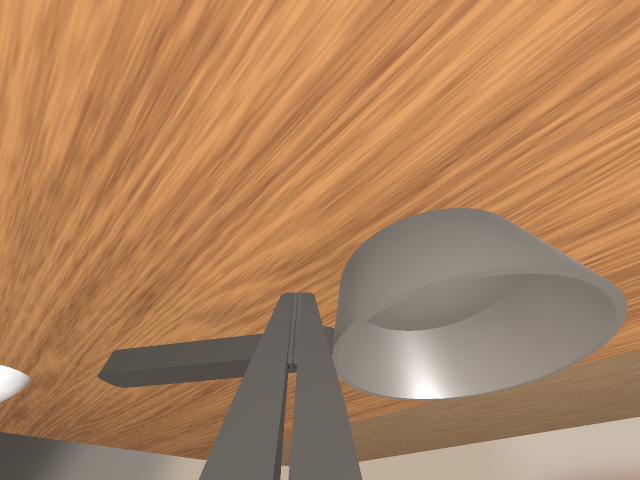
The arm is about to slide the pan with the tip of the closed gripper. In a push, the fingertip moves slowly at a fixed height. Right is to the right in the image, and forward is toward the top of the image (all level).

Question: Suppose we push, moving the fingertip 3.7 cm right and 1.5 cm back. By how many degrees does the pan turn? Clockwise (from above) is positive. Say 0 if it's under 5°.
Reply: 0

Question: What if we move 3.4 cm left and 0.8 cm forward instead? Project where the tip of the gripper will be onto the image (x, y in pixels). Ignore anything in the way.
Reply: (229, 286)

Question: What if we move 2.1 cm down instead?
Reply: (300, 266)
